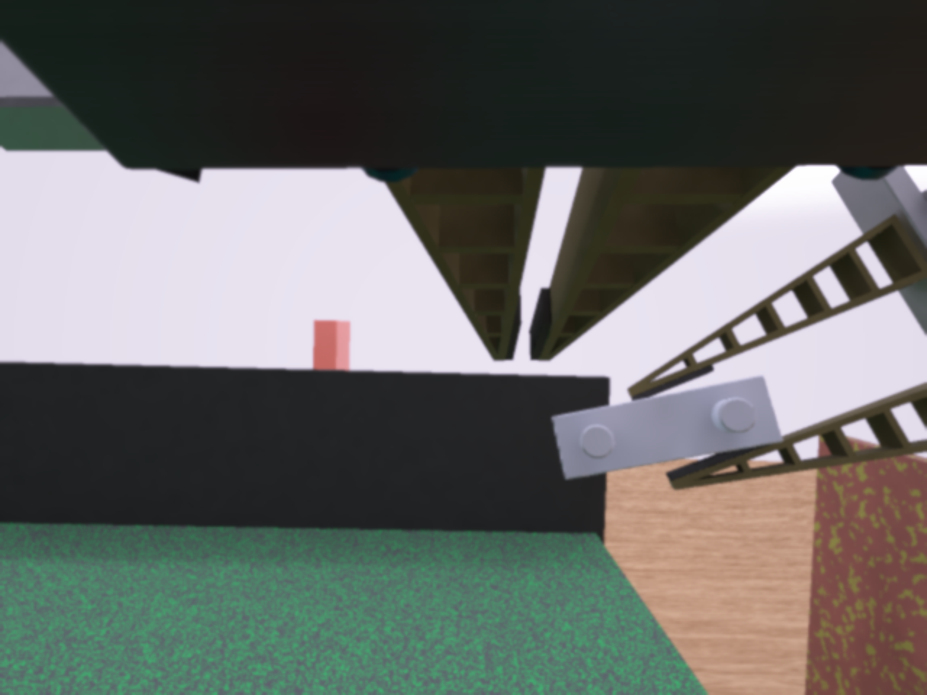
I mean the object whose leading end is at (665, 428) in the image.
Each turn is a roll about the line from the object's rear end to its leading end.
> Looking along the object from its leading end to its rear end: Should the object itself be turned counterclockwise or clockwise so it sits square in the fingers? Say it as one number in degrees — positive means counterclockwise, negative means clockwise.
11

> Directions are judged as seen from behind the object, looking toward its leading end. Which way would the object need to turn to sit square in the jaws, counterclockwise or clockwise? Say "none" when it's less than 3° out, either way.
clockwise

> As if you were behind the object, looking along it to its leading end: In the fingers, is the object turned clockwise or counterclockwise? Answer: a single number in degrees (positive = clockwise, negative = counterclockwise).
-11
